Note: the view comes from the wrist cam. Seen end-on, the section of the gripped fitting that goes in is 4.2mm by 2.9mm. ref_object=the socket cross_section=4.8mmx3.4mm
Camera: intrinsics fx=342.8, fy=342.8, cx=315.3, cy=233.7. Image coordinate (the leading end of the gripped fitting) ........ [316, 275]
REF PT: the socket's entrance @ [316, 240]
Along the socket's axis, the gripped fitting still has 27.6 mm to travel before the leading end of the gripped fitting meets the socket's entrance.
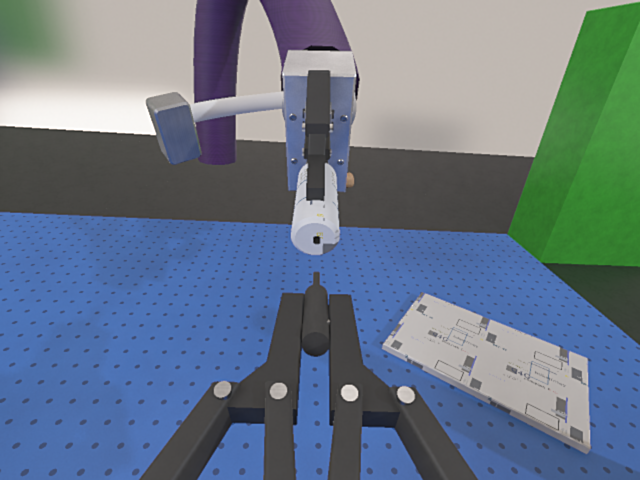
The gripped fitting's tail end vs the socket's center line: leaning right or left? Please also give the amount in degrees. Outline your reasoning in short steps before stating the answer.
Tip at [316, 275]
30 mm back along its center line: [315, 327]
If it were straight, that would be at [314, 336]
The difference has a component of 0.8 px right
At about 2.92 px/mm, that's 0.8 / 2.92 = 0.3 mm
Its tail end leans asin(0.3 / 30) = 1° that way, so its tip points left
Answer: right, 1 deg

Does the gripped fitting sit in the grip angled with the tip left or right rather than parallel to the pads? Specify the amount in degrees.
left, 1 deg

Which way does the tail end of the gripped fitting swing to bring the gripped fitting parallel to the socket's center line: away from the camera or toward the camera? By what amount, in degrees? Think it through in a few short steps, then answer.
Tip at [316, 275]
30 mm back along its center line: [315, 327]
If it were straight, that would be at [314, 336]
The difference has a component of 7.8 px toward the camera
At about 1.82 px/mm, that's 7.8 / 1.82 = 4.3 mm
Its tail end leans asin(4.3 / 30) = 8° that way, so its tip points away from the camera
Answer: away, 8 deg

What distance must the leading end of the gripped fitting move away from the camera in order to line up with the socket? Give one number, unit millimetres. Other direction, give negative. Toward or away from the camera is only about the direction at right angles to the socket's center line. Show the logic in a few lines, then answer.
Tip at [316, 275], socket at [316, 240]
Gap along the axis ≈ 27.6 mm
Pushed straight in, it lands at [317, 234]
Its miss has a component of 5.3 px toward the camera
Scale that way ≈ 1.64 px/mm
Offset = 5.3 / 1.64 = 3.2 mm
Answer: +3.2
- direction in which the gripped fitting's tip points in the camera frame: [0.01, -0.49, 0.87]
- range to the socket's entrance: 16.6 cm
